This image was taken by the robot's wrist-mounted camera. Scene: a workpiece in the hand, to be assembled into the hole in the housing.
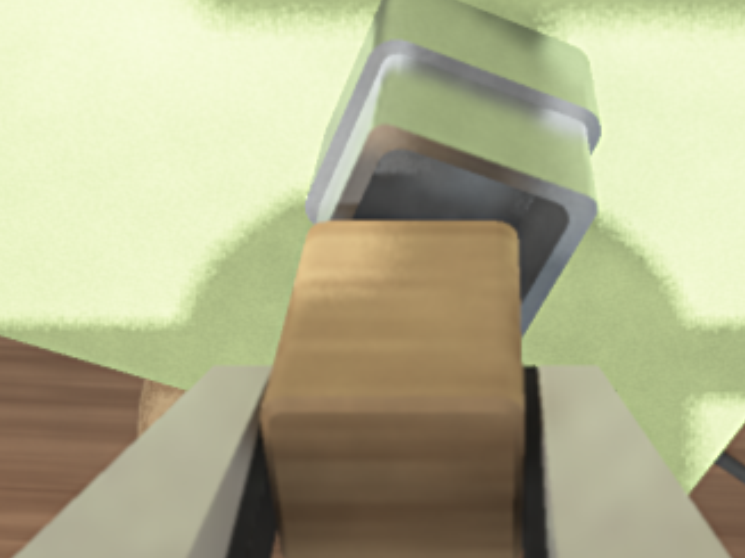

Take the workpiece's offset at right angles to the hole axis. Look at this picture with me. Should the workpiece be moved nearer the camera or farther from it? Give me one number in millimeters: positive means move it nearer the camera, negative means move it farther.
+1.6 mm
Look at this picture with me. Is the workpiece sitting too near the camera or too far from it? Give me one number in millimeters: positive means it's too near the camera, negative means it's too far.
-1.6 mm
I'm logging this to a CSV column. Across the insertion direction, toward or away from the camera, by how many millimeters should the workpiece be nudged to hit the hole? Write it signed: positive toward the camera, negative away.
1.6
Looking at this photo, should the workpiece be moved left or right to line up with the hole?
It should be moved right.
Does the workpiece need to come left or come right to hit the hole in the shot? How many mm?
Right, 2.9 mm
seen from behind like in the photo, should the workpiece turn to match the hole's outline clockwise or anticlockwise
clockwise
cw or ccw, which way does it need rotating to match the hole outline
cw
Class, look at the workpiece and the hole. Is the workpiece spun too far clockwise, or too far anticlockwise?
anticlockwise
